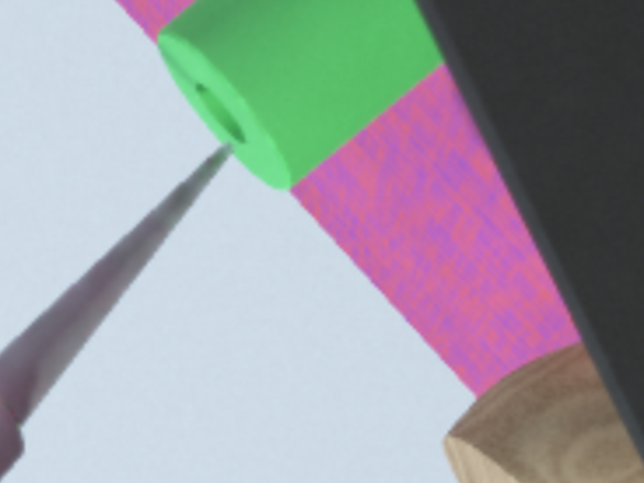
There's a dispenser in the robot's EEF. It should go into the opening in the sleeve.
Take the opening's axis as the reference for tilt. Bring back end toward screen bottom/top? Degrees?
Toward screen top, 5.9°
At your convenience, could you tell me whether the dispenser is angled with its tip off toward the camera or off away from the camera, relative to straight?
Away
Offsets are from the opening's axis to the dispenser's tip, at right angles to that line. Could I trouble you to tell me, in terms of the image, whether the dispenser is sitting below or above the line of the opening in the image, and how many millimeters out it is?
Below, 3.1 mm
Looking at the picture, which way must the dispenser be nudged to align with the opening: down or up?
Up
